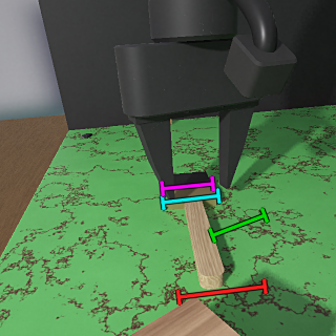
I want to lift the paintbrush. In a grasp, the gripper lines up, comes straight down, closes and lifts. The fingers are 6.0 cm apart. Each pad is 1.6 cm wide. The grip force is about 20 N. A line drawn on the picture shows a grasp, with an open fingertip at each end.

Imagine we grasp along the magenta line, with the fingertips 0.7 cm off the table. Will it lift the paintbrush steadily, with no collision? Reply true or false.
true
